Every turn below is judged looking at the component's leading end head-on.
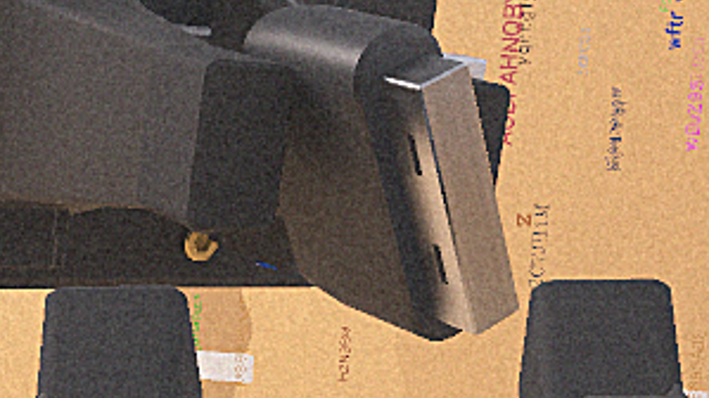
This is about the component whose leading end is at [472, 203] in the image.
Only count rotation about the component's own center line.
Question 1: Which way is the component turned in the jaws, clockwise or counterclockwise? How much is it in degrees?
Counterclockwise, 27°

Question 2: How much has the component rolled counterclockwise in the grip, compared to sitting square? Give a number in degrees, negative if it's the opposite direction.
27
